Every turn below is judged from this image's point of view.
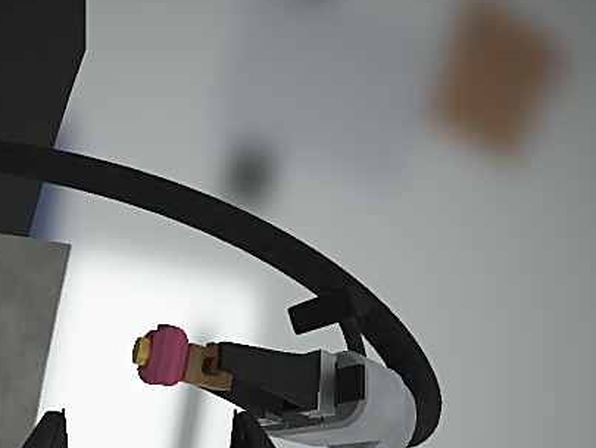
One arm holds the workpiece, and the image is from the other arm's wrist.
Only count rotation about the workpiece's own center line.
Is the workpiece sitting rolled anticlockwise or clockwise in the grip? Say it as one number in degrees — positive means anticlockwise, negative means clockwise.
-12
